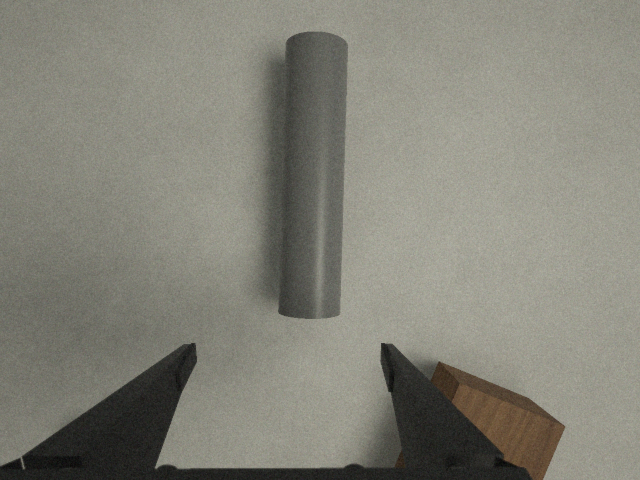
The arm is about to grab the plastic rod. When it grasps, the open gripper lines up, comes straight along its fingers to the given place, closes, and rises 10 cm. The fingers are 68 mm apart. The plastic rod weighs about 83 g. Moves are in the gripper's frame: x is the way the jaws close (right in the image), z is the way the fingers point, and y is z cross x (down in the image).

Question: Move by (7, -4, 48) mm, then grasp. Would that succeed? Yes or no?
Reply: Yes

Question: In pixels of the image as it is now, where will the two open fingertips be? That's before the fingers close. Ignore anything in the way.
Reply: (237, 291) and (379, 291)

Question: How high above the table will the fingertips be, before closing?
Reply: 18 mm
